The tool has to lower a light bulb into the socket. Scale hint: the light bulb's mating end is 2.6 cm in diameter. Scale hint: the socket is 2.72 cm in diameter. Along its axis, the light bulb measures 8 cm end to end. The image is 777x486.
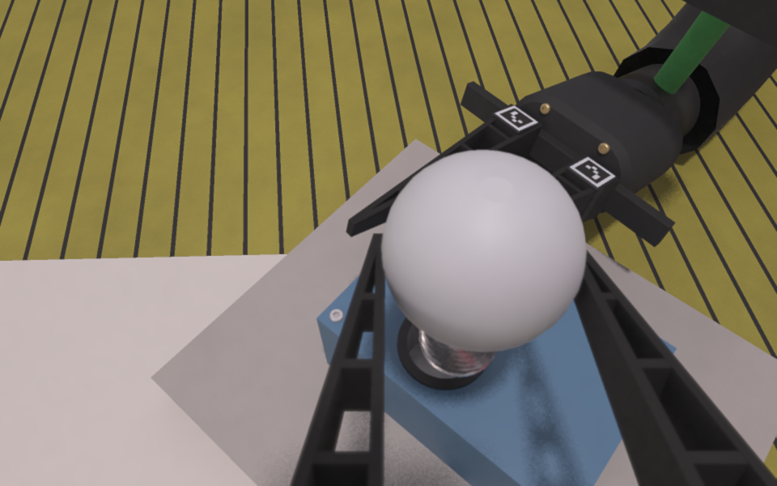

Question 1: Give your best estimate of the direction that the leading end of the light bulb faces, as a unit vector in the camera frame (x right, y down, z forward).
[0.00, 0.54, 0.84]
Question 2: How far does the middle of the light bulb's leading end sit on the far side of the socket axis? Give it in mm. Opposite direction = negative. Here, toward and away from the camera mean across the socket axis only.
-7
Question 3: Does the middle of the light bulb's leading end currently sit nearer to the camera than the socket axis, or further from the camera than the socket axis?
Nearer
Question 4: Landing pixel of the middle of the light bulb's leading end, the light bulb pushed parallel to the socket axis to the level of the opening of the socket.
(451, 364)
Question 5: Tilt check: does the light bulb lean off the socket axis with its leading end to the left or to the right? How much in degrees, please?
Left, 0.2°
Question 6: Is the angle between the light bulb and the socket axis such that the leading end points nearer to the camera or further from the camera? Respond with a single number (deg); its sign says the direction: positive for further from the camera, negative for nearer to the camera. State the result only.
0.4
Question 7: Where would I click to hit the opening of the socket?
(443, 342)
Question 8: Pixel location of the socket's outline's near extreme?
(435, 377)
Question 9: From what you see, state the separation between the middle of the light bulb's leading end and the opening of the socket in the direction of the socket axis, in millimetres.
21 mm
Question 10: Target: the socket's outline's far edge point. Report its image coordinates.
(451, 310)
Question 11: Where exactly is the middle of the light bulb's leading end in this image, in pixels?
(457, 341)
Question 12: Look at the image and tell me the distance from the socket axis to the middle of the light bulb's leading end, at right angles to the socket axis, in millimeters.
9 mm
